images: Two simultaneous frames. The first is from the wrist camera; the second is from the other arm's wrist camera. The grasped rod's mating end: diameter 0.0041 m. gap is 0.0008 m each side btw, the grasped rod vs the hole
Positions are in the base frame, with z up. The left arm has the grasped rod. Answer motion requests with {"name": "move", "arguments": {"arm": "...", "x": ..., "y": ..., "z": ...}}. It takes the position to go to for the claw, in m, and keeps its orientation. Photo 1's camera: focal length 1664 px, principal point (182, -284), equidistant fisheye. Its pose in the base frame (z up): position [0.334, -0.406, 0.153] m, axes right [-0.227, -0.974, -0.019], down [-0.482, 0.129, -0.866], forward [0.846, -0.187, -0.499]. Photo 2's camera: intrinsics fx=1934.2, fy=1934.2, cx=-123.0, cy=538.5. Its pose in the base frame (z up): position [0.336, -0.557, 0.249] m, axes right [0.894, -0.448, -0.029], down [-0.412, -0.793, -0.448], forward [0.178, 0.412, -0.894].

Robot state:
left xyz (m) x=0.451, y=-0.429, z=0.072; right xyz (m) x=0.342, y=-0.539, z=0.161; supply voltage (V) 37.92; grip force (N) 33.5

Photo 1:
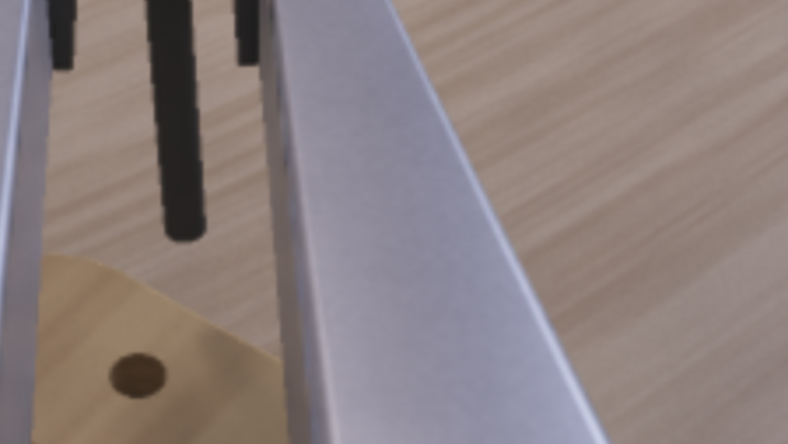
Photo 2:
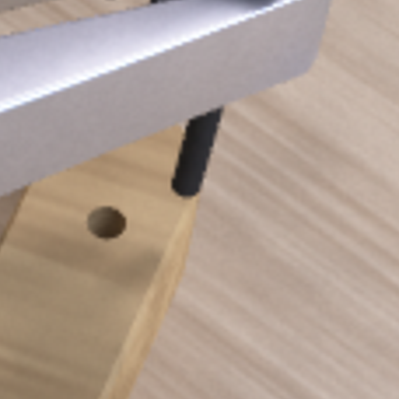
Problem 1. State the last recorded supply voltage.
37.92 V
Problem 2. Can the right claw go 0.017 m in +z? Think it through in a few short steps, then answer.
Now at x=0.342, y=-0.539, z=0.161
Move by x=0.000, y=0.000, z=0.017
x: 0.342 + 0.000 = 0.342
y: -0.539 + 0.000 = -0.539
z: 0.161 + 0.017 = 0.178
So: {"name": "move", "arguments": {"arm": "right", "x": 0.342, "y": -0.539, "z": 0.178}}
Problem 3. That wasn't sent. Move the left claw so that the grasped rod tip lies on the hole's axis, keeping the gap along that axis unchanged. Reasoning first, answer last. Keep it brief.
Now at x=0.451, y=-0.429, z=0.072
Move by x=-0.008, y=0.007, z=0.000
x: 0.451 - 0.008 = 0.443
y: -0.429 + 0.007 = -0.422
z: 0.072 + 0.000 = 0.072
So: {"name": "move", "arguments": {"arm": "left", "x": 0.443, "y": -0.422, "z": 0.072}}
